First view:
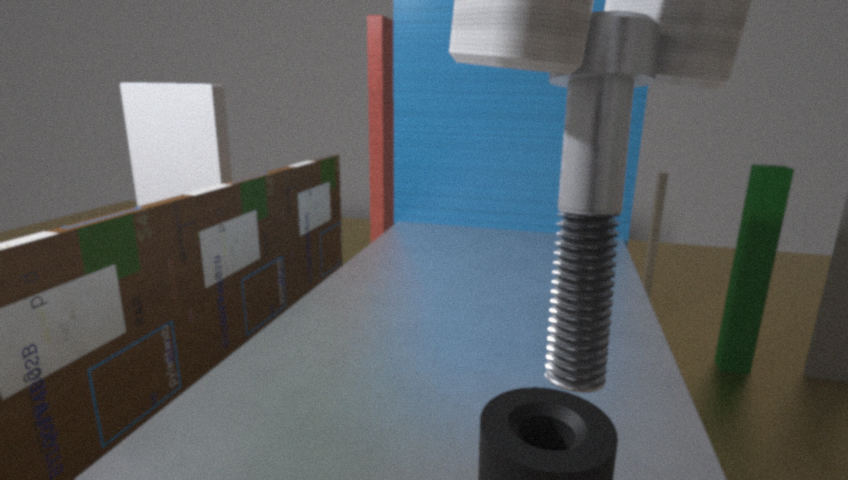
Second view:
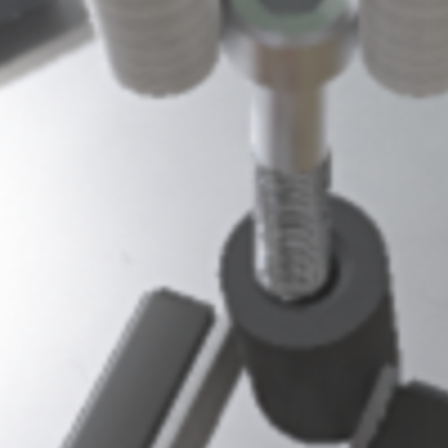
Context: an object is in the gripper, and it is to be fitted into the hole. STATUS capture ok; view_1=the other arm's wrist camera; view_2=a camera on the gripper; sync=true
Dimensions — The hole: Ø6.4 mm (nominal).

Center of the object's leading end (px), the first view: (574, 380)
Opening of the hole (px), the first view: (546, 424)
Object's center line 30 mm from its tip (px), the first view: (601, 69)
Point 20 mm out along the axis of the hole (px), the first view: (559, 253)
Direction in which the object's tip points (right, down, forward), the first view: [-0.04, 0.99, 0.14]
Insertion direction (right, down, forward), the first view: [0.00, 0.96, 0.28]
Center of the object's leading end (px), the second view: (292, 267)
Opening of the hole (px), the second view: (303, 266)
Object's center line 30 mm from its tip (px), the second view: (290, 27)
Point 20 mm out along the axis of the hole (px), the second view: (278, 150)
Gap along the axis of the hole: 7.8 mm
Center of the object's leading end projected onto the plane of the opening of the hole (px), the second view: (301, 308)
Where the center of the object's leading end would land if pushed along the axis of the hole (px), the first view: (568, 446)
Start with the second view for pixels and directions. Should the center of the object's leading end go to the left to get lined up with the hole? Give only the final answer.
No
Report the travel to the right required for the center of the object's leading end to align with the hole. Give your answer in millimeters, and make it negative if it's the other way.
0.9
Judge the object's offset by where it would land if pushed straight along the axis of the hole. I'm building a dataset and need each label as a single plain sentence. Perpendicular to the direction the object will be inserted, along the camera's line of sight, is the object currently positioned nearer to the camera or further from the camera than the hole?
It is positioned nearer to the camera.
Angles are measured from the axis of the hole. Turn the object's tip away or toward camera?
away
